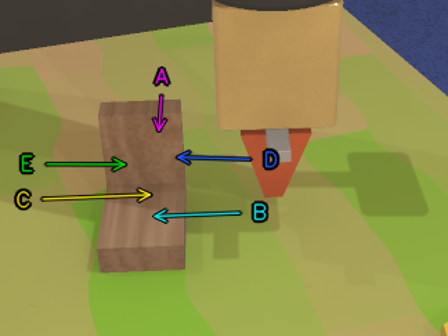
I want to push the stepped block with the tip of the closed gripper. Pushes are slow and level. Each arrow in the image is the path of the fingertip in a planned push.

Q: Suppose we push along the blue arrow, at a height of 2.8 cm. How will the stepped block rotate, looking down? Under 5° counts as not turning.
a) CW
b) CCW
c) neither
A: b

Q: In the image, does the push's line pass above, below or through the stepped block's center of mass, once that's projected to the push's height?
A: Above it

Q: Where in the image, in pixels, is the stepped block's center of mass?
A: [144, 189]

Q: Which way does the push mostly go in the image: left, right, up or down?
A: left
